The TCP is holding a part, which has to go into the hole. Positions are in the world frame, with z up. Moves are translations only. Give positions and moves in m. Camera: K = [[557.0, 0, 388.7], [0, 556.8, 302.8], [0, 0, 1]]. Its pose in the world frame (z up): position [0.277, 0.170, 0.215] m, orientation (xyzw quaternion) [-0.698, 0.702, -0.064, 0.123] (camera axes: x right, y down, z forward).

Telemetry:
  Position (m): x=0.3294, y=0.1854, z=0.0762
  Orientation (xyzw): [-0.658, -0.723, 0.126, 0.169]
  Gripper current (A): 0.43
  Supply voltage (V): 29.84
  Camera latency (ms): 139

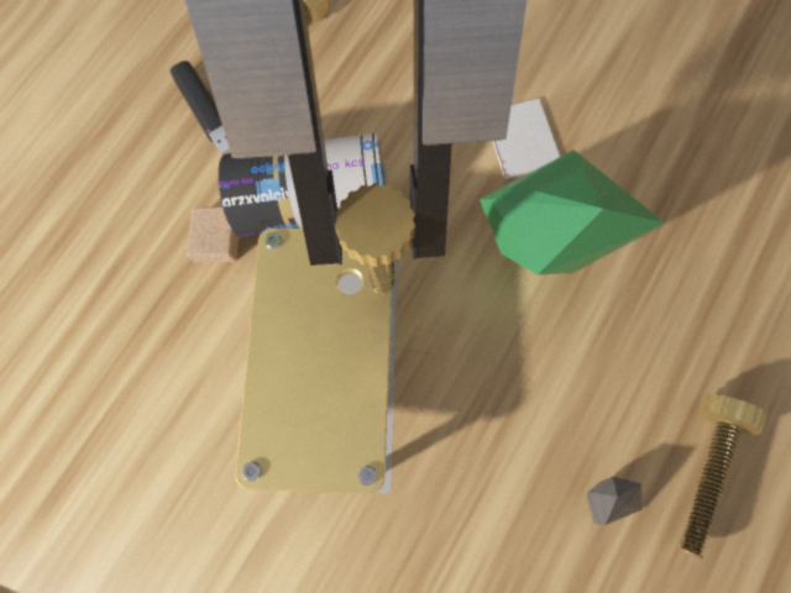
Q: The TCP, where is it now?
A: x=0.3294, y=0.1854, z=0.0762

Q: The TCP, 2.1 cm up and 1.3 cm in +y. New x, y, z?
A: x=0.3294, y=0.1984, z=0.0972

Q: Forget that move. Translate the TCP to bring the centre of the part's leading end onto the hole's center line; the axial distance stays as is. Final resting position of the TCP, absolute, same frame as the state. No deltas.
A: x=0.3320, y=0.1971, z=0.0771
